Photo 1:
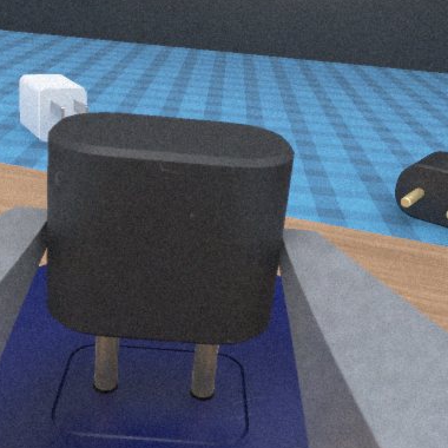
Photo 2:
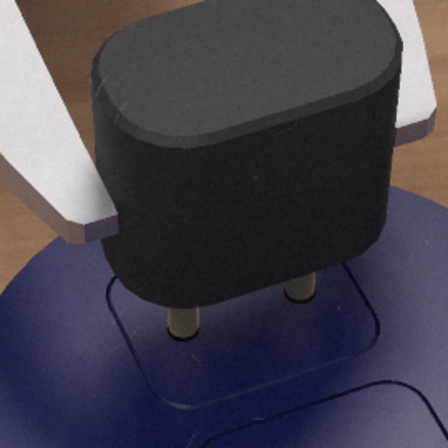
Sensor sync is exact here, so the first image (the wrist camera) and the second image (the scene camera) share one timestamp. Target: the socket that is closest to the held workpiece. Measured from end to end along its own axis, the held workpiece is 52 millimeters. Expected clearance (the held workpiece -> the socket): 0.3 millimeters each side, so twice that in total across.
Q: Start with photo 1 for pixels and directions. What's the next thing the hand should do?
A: It's lined up and straight, so slide it straight in.
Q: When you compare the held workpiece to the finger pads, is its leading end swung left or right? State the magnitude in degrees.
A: 0°
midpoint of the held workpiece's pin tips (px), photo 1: [153, 388]
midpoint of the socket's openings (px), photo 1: [153, 389]
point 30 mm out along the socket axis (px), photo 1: [164, 250]
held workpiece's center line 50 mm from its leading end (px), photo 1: [172, 143]
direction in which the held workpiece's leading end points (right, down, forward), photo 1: [-0.09, 0.93, 0.36]
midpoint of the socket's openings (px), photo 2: [241, 310]
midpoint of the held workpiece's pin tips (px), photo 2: [241, 309]
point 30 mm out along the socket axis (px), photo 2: [245, 171]
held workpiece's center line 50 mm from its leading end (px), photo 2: [247, 63]
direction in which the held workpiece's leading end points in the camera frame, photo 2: [0.01, 0.58, 0.81]
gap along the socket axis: 0 mm
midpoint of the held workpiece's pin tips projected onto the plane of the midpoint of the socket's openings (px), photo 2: [241, 310]
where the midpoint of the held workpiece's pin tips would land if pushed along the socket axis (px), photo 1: [153, 389]
